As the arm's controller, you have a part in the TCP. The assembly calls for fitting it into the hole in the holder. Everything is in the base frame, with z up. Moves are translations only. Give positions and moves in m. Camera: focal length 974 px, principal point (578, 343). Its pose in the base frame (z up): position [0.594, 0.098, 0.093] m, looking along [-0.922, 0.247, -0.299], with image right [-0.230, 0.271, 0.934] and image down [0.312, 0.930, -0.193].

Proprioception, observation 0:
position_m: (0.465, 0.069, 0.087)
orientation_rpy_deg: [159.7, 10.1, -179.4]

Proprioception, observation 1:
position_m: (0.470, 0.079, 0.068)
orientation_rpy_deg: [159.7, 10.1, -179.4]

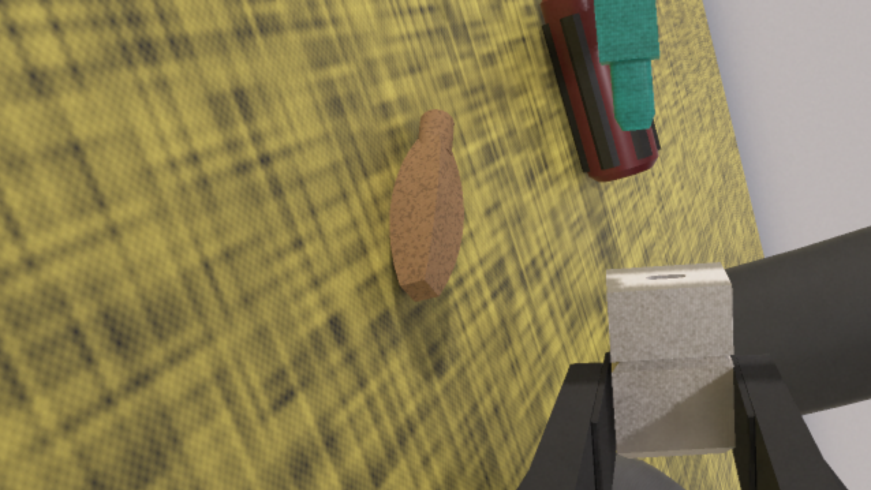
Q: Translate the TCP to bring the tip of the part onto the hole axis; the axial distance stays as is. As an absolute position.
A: (0.467, 0.080, 0.070)

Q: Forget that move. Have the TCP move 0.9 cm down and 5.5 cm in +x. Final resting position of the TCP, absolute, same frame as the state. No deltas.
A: (0.525, 0.079, 0.059)
